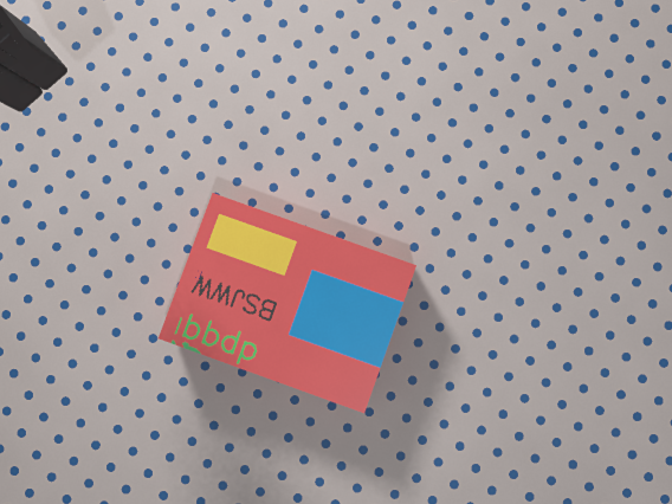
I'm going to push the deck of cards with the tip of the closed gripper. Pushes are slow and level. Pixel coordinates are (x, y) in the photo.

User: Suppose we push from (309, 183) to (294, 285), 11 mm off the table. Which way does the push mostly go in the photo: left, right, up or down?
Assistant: down

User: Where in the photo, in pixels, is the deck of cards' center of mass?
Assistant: (291, 301)

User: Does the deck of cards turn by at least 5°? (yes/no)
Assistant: no
